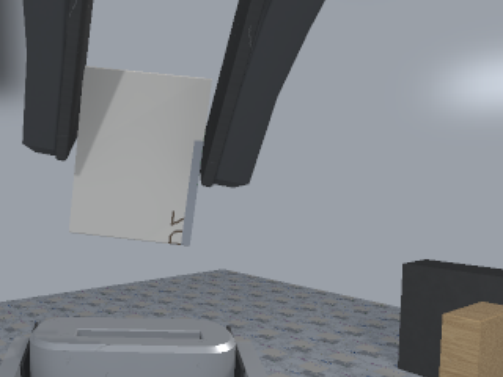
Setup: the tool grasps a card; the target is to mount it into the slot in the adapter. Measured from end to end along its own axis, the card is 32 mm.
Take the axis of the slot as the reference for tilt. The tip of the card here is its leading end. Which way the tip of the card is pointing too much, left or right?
It points too much to the left.
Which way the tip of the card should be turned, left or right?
It should be turned to the right.
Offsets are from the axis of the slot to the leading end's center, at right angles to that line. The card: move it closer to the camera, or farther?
Farther
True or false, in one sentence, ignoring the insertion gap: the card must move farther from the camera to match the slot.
True, it must move farther from the camera.
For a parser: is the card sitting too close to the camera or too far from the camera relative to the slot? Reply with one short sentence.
It is too close to the camera.
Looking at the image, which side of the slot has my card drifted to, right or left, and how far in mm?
Left, 2 mm
